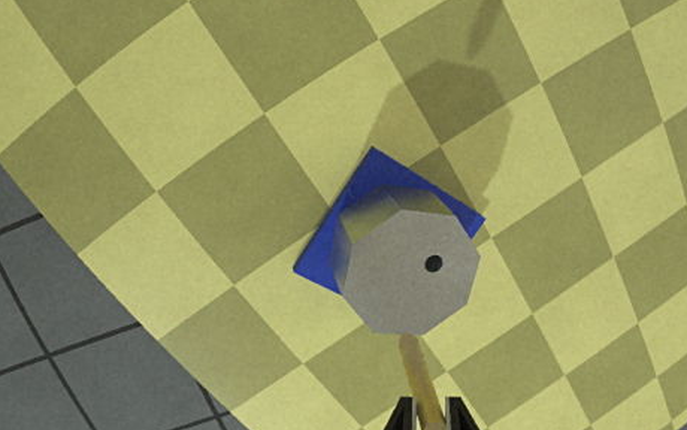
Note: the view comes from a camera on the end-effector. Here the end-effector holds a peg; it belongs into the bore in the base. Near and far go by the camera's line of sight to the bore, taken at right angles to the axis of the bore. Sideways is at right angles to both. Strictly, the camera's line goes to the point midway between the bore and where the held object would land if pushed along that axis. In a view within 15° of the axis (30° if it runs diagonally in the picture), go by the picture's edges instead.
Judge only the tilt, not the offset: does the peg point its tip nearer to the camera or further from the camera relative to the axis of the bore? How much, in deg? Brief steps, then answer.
Tip at (406, 337)
30 mm back along its center line: (422, 389)
If it were straight, that would be at (438, 396)
The difference has a component of 13.2 px nearer to the camera
At about 2.79 px/mm, that's 13.2 / 2.79 = 4.7 mm
Its tail end leans asin(4.7 / 30) = 9° that way, so its tip points further from the camera
Answer: Further, 9°
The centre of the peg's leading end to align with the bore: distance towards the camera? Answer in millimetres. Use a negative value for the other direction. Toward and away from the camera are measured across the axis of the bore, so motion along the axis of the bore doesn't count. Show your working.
Tip at (406, 337), bore at (433, 263)
Gap along the axis ≈ 24.1 mm
Pushed straight in, it lands at (385, 299)
Its miss has a component of 4.5 px further from the camera
Scale that way ≈ 2.51 px/mm
Offset = 4.5 / 2.51 = 1.8 mm
Answer: 1.8
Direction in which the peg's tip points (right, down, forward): [-0.17, -0.37, 0.91]
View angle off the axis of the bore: 32°
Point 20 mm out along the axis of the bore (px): (454, 291)
